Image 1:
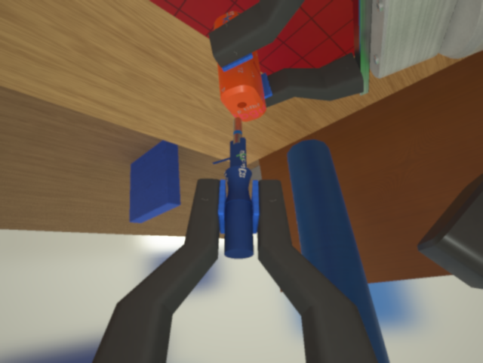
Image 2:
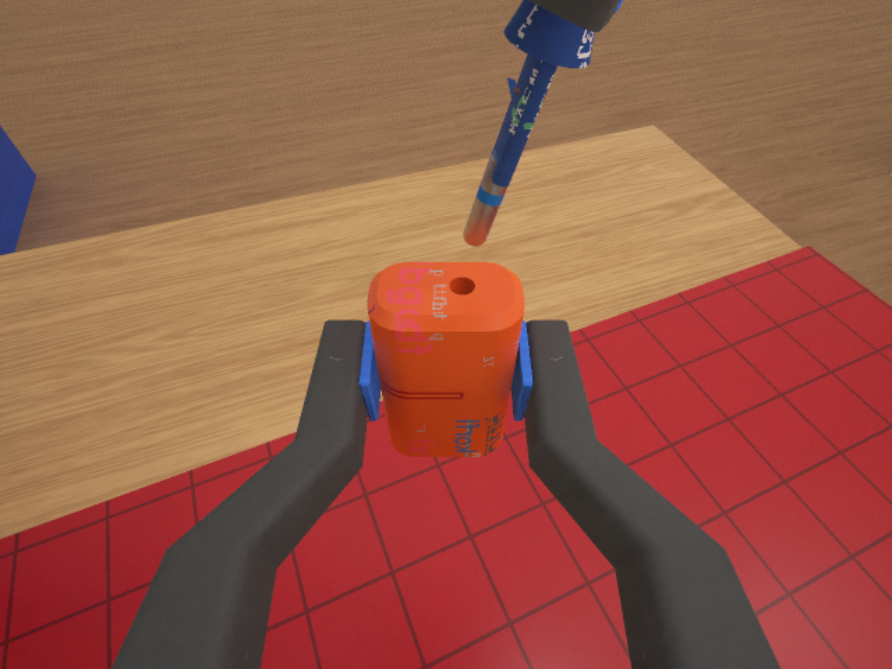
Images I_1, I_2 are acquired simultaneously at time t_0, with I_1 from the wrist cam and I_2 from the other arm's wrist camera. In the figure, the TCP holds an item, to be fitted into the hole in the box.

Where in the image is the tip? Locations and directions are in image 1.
[237, 119]

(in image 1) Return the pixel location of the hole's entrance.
[241, 105]

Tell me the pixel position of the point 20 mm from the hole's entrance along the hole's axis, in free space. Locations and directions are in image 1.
[246, 137]

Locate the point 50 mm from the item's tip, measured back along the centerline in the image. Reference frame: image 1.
[238, 203]

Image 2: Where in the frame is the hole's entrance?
[462, 285]

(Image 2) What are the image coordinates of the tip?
[473, 239]

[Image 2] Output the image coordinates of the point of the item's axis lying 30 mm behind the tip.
[533, 81]

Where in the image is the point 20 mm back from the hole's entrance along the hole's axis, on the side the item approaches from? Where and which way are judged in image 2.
[465, 200]

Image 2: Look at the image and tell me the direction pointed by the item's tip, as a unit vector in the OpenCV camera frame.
[-0.25, 0.62, 0.74]

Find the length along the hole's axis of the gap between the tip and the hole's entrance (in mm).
9 mm

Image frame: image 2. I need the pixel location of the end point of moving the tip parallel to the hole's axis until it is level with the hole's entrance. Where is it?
[471, 276]

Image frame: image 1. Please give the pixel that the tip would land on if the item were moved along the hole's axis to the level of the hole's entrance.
[235, 104]

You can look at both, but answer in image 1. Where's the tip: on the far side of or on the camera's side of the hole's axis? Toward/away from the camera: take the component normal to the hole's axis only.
Camera's side

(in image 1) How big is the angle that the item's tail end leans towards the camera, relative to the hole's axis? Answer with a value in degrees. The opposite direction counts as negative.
14

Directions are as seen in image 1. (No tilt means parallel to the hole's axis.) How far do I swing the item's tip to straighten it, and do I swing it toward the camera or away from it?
14°, toward the camera

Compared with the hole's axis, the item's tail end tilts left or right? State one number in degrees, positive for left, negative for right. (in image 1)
4

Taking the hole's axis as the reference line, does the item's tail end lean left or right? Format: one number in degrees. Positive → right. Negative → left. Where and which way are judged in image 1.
-4

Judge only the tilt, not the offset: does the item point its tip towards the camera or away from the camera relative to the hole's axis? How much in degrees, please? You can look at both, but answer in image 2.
0°
